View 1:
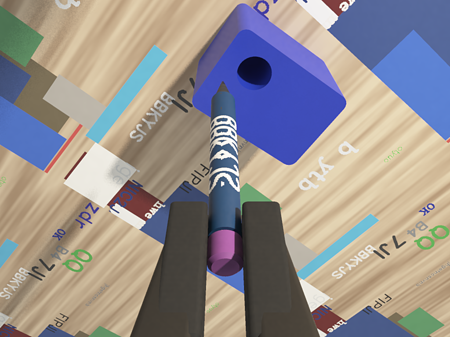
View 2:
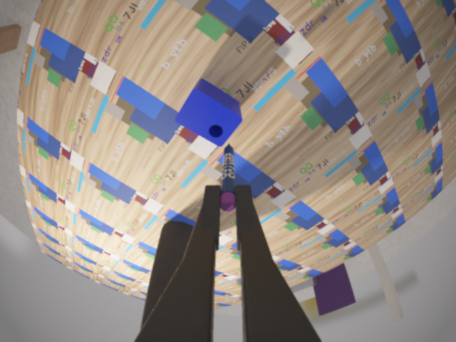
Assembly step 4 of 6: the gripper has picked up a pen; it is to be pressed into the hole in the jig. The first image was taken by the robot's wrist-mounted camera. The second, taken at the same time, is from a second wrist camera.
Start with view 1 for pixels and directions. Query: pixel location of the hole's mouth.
(254, 73)
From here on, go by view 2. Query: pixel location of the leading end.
(228, 143)
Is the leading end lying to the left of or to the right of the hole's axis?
right
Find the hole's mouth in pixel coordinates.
(215, 131)
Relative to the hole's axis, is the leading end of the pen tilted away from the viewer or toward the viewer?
away
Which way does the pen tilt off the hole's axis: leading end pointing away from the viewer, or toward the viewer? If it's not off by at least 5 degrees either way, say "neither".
away
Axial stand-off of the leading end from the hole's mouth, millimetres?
18.8 mm
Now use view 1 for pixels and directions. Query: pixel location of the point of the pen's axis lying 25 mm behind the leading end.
(223, 118)
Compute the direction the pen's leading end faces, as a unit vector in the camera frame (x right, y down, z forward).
[-0.01, -0.63, 0.78]
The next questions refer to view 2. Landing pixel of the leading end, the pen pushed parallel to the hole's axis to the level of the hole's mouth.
(228, 134)
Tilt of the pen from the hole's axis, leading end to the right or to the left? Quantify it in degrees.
1.3 degrees right
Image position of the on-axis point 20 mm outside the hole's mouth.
(214, 141)
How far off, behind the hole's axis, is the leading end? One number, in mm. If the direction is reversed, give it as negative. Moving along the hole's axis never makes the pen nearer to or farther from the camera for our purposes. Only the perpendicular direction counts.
2.5
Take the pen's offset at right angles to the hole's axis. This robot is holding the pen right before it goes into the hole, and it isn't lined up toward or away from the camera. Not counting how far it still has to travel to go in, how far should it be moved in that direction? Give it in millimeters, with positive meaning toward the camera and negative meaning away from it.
+2.5 mm
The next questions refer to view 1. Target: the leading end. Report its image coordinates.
(222, 82)
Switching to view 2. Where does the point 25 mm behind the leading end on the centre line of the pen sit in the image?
(228, 155)
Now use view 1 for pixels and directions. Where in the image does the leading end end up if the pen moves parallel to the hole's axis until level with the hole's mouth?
(223, 65)
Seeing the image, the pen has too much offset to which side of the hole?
The left
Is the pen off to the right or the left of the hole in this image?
The left
